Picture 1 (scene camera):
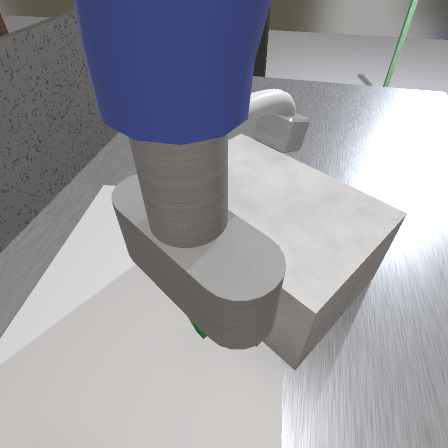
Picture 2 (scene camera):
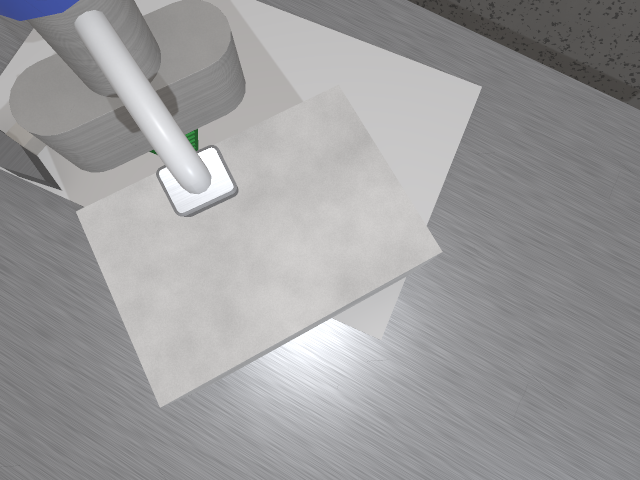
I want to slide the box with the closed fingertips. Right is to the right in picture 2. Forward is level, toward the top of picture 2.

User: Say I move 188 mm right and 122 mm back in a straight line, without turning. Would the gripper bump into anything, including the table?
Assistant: Yes
